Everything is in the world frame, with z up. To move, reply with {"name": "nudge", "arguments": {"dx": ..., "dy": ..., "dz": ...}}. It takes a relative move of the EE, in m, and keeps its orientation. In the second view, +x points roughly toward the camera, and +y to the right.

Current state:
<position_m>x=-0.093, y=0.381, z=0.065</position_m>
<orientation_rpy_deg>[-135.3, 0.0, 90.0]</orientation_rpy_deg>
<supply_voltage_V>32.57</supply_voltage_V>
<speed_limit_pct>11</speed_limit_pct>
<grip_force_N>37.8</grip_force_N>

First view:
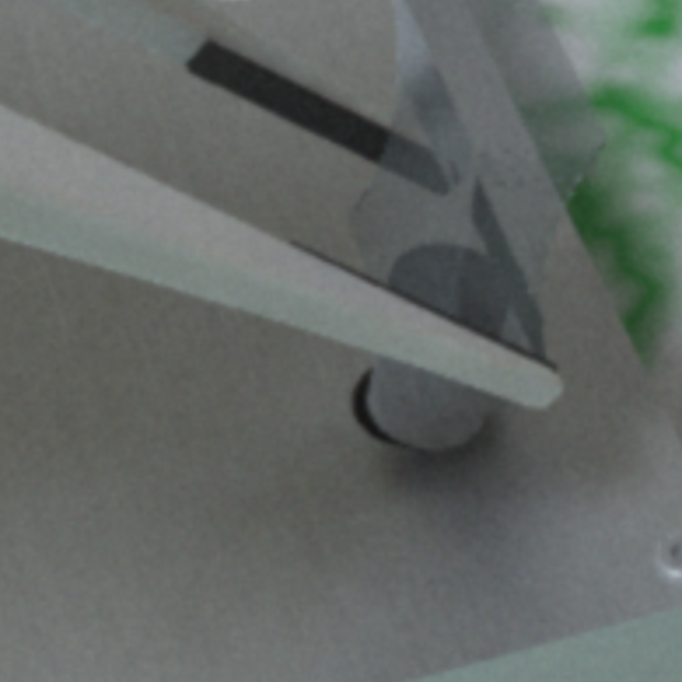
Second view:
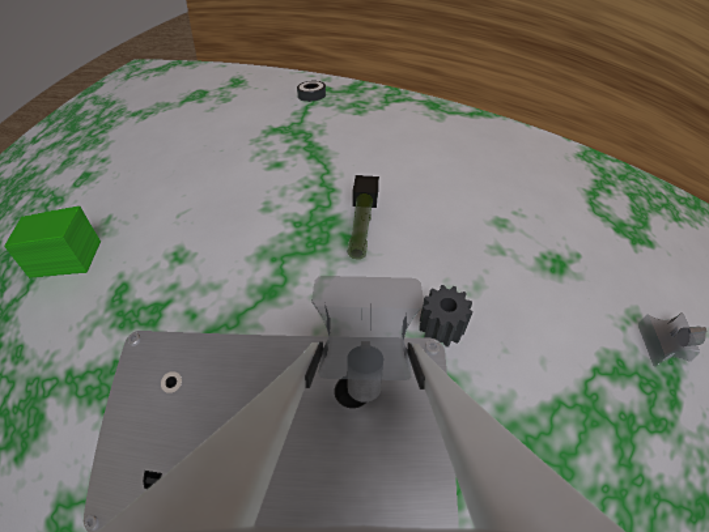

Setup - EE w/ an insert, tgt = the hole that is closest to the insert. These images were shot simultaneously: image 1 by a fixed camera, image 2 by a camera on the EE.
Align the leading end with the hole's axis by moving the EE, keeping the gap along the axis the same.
{"name": "nudge", "arguments": {"dx": 0.000, "dy": -0.005, "dz": 0.000}}

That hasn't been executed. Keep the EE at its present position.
{"name": "nudge", "arguments": {"dx": 0.000, "dy": 0.000, "dz": 0.000}}
